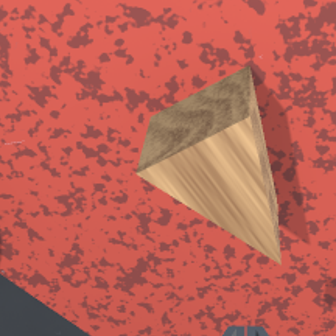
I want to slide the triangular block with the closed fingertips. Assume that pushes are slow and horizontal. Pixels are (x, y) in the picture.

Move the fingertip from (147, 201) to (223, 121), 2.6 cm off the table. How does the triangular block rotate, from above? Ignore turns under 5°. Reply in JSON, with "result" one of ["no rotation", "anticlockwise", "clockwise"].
{"result": "clockwise"}
